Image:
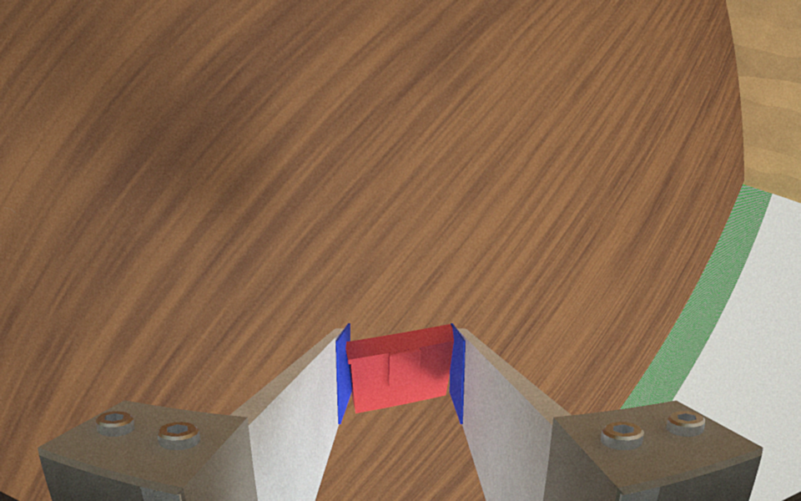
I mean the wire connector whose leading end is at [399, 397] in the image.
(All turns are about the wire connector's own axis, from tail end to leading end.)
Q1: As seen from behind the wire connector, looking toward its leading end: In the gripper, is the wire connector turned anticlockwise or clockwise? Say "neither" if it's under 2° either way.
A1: anticlockwise
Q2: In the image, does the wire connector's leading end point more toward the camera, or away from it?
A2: away
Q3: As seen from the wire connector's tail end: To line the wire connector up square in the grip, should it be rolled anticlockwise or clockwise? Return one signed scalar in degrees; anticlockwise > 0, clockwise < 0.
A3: -15
